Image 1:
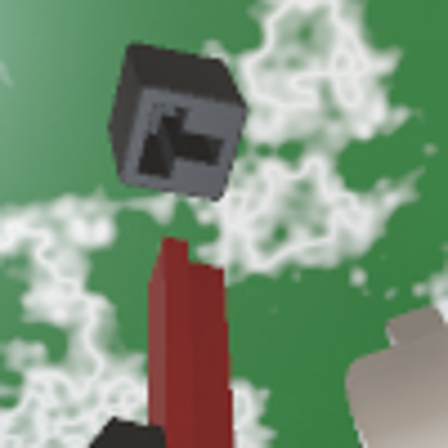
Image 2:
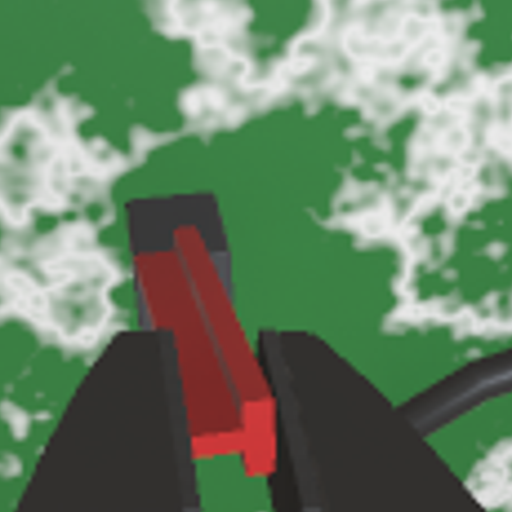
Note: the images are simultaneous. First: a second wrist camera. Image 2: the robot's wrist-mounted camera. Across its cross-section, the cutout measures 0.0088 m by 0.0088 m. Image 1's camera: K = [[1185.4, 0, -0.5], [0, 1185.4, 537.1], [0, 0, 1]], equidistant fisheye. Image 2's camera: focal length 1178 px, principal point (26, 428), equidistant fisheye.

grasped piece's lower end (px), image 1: (188, 268)
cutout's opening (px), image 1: (183, 145)
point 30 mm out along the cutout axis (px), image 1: (225, 271)
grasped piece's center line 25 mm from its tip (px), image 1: (193, 428)
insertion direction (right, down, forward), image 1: [0.00, -0.67, 0.74]
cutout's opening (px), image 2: (185, 297)
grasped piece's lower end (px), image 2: (166, 259)
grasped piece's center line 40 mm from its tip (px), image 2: (225, 423)
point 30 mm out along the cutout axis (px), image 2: (212, 451)
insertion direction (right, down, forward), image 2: [0.00, -0.67, 0.74]
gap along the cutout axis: 8 mm
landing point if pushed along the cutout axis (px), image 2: (160, 225)
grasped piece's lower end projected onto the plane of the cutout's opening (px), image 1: (179, 236)
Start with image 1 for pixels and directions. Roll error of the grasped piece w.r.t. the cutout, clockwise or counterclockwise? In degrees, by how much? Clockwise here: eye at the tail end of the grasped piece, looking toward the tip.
0°
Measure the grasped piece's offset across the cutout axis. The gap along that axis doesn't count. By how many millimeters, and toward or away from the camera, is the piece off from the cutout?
11 mm away from the camera.
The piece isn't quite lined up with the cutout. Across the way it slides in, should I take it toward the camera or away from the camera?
toward
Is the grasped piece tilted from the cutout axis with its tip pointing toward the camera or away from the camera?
toward
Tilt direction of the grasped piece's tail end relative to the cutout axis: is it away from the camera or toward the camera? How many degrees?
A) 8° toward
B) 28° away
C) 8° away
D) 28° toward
C
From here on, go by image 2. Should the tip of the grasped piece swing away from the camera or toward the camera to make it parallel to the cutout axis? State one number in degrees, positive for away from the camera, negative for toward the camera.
-11
